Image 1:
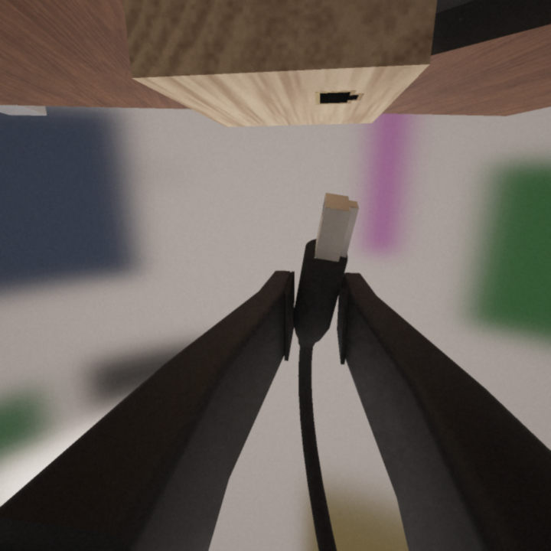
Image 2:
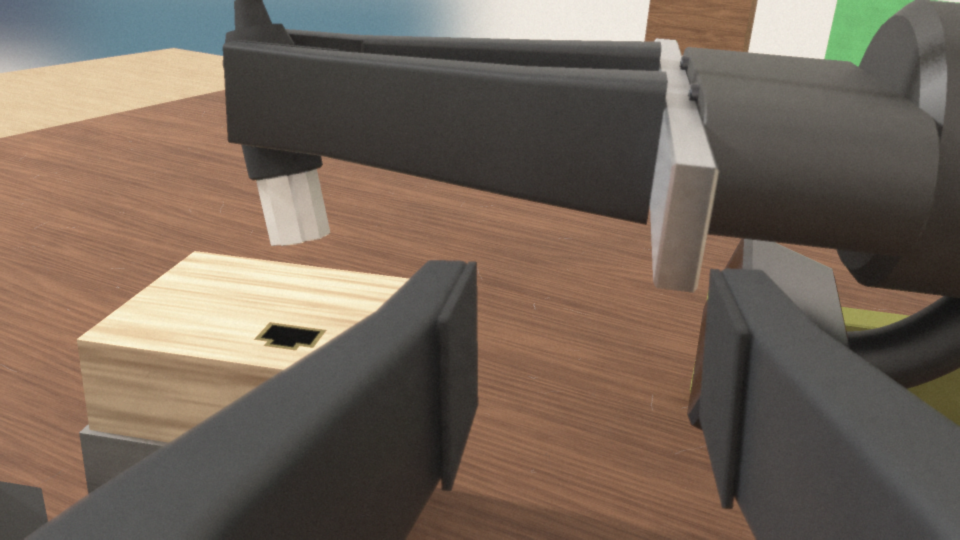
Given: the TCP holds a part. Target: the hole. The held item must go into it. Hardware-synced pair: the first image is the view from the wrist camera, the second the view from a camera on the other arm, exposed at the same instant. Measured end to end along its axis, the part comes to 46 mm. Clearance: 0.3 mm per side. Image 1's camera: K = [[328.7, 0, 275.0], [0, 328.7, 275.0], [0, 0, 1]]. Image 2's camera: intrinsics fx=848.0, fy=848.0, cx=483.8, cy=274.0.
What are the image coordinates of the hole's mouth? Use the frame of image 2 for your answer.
x=290, y=334
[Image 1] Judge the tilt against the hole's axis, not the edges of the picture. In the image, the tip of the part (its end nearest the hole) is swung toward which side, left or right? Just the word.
right
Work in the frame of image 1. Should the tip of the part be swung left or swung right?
It should be swung left.
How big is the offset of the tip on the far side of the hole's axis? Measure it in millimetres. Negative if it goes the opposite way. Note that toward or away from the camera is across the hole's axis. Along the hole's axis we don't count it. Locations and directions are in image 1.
-3.8
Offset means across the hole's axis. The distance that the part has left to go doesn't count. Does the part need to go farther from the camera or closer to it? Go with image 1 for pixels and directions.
Farther from the camera, by 3.8 mm.
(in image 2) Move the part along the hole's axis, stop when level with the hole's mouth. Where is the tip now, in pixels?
x=303, y=340
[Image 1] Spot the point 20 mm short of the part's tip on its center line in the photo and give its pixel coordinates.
x=323, y=265
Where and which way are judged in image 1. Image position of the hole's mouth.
x=334, y=98
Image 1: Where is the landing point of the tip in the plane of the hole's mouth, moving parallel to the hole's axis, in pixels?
x=342, y=94
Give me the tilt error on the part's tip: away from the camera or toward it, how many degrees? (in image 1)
Toward the camera, 15°
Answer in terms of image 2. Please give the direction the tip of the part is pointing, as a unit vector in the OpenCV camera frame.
[0.17, 0.96, 0.21]
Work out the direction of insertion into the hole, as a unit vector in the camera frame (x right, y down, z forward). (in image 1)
[-0.01, -0.96, -0.29]
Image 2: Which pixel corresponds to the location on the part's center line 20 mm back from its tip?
x=281, y=151
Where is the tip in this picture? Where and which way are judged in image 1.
x=337, y=201
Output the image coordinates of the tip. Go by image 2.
x=301, y=240
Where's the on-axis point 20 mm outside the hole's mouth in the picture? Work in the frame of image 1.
x=330, y=180
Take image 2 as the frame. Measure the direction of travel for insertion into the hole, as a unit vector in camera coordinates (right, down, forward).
[-0.07, 0.92, 0.40]
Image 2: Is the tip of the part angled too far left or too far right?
Too far right
